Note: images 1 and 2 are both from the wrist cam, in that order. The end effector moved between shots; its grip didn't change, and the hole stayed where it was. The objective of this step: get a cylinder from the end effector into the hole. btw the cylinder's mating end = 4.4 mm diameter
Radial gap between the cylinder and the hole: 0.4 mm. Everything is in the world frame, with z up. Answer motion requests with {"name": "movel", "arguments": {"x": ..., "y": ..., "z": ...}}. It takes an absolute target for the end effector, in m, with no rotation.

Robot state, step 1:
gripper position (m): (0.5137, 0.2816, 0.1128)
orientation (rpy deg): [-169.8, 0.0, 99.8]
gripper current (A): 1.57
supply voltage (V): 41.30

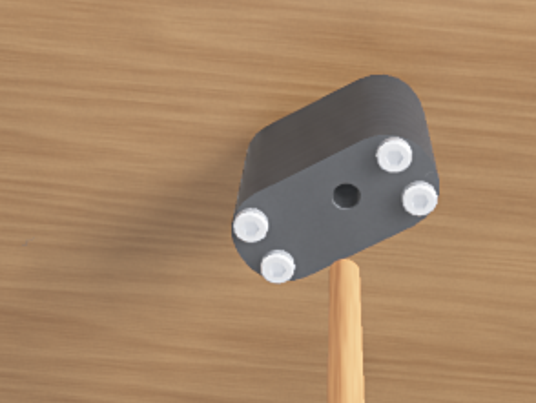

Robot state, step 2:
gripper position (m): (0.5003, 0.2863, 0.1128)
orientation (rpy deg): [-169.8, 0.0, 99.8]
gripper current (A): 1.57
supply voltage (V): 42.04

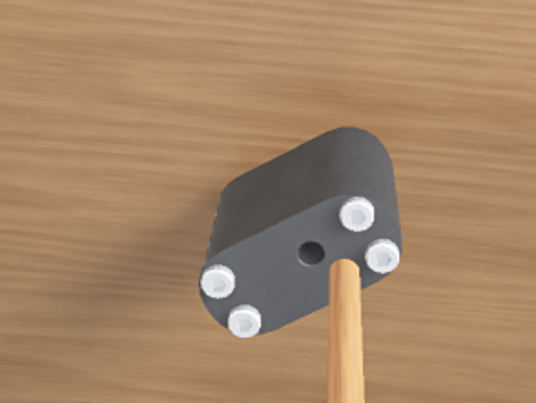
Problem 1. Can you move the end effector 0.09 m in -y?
{"name": "movel", "arguments": {"x": 0.5003, "y": 0.1963, "z": 0.1128}}
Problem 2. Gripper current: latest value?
1.57 A
